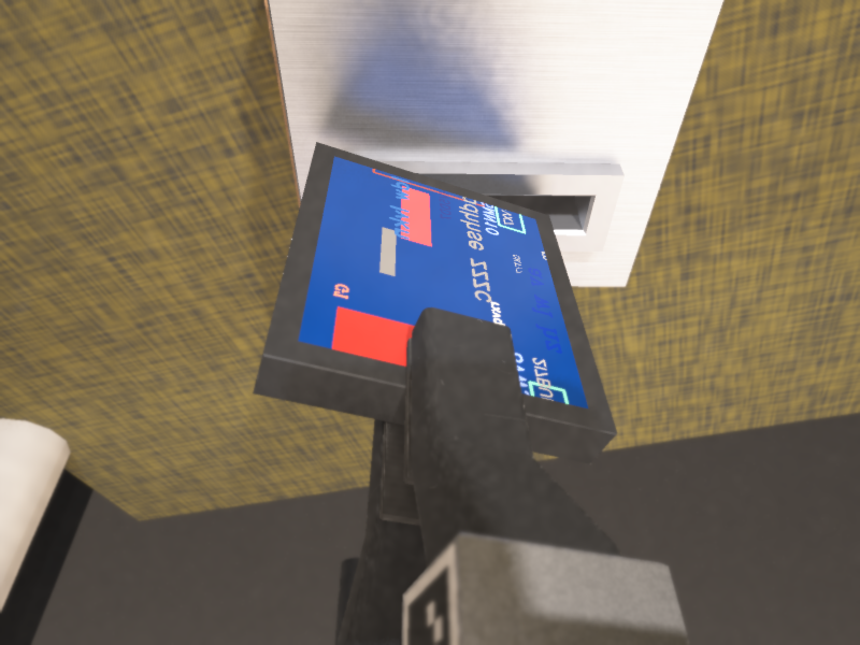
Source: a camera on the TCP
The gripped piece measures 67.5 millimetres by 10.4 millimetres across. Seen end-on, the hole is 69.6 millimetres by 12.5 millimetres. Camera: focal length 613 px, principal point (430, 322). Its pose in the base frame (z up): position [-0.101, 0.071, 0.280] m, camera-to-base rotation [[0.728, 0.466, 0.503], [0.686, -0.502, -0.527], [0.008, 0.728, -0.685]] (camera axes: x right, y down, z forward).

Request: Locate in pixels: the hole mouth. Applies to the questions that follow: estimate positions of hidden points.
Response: (470, 214)

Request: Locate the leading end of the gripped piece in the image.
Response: (432, 195)

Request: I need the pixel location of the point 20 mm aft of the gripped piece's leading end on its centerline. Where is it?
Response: (434, 236)

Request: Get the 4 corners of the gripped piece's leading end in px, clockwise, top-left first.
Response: (316, 141), (549, 214), (532, 243), (307, 175)

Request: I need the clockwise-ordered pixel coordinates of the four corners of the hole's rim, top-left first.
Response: (350, 195), (591, 198), (583, 232), (353, 230)

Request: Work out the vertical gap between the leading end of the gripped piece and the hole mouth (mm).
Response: 5 mm

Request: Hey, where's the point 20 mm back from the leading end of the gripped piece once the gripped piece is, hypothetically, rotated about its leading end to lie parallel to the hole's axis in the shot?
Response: (432, 241)

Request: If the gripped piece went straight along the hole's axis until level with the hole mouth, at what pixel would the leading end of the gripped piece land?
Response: (431, 185)

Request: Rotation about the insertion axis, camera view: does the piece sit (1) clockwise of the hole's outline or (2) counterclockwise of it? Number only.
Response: 1

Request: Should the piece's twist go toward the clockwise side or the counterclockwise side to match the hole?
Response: counterclockwise

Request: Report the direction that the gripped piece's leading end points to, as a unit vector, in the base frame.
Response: [0.04, -0.07, -1.00]

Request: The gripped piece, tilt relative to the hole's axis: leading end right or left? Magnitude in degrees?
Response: Left, 1°

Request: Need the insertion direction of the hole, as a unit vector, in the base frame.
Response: [0.00, 0.00, -1.00]

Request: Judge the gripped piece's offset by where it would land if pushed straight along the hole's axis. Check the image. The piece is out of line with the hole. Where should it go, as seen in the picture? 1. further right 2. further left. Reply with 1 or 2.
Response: 1

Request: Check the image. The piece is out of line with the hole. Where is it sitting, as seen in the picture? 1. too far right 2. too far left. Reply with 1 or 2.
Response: 2

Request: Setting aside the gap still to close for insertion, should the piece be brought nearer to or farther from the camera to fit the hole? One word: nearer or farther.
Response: farther

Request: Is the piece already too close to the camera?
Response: Yes

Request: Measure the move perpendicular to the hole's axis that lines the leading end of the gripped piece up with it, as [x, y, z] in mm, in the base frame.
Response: [15.2, 0.4, 0.0]

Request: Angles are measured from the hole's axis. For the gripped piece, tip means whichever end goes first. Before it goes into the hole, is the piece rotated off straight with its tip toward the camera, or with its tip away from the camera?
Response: It's rotated with its tip away from the camera.

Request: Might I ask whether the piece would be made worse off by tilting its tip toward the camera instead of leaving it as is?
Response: No
